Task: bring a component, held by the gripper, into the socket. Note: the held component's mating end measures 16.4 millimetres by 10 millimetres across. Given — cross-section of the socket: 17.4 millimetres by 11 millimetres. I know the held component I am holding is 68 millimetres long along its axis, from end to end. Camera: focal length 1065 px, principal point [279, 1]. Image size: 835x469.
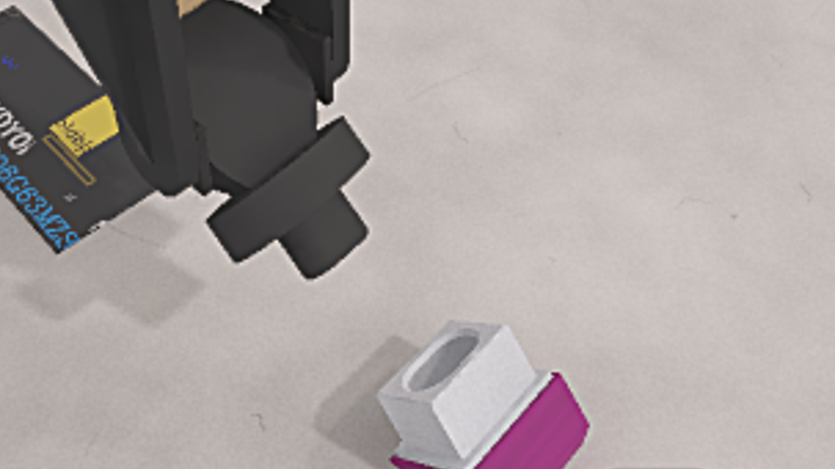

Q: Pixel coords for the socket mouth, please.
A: [440, 359]

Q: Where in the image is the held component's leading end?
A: [338, 255]

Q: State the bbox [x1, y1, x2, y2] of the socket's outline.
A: [406, 331, 475, 388]

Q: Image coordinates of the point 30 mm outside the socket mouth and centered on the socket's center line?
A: [367, 231]

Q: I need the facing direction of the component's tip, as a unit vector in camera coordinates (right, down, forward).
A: [0.58, 0.82, -0.02]

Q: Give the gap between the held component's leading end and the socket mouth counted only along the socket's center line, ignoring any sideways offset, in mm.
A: 29.0 mm

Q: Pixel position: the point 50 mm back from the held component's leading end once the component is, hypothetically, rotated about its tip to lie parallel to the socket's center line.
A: [210, 34]

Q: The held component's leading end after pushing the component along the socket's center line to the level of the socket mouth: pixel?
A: [409, 379]

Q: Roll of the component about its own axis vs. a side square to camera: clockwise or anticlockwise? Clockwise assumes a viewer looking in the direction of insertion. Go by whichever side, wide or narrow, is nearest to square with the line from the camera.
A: Anticlockwise

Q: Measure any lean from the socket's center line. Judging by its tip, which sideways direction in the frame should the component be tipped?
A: Left

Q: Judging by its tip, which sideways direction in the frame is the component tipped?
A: Right

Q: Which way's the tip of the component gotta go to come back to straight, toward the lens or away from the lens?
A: Away

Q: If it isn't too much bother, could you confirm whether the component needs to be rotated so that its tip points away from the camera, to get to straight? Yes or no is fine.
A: Yes

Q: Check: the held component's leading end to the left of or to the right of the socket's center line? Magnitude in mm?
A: Left, 7.3 mm

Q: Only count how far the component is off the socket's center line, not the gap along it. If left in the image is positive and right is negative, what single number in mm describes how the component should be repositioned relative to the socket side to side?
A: -7.3 mm

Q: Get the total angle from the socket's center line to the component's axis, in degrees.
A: 9°
